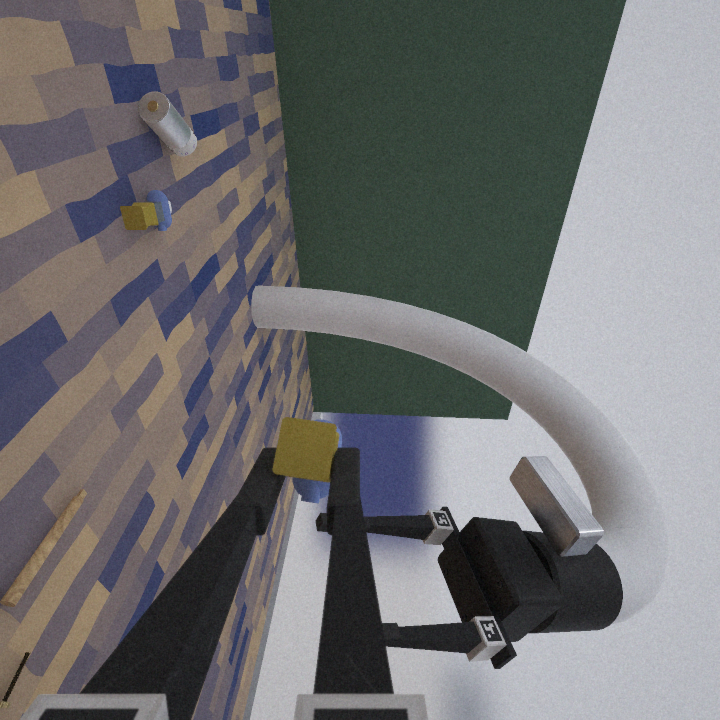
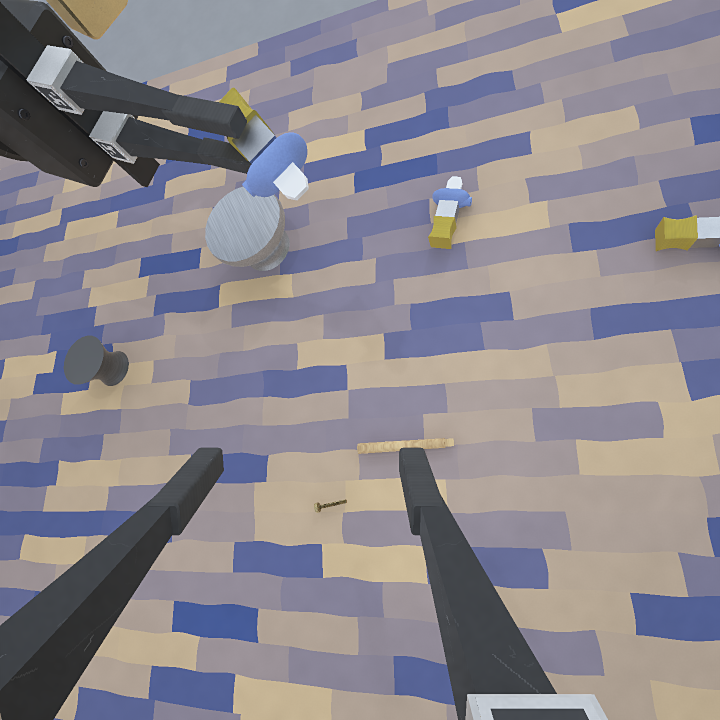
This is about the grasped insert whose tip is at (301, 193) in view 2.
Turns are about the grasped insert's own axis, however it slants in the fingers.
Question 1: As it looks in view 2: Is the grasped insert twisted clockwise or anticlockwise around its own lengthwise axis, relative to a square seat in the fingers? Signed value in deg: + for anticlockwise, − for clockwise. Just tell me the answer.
8
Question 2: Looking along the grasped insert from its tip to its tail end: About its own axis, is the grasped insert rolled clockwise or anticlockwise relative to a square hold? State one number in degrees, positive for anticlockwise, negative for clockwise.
8
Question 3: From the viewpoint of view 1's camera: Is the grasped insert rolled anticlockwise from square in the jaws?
no
